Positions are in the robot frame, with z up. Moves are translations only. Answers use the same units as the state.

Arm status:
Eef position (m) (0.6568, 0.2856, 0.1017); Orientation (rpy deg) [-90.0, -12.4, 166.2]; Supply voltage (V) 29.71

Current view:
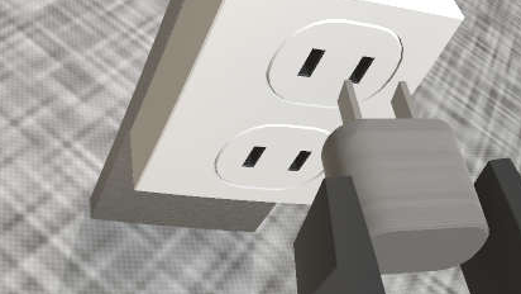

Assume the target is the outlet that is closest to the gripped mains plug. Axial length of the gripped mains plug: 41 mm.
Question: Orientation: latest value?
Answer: [-90.0, -12.4, 166.2]

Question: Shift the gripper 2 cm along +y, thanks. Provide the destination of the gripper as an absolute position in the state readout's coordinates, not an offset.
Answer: (0.6568, 0.3056, 0.1017)
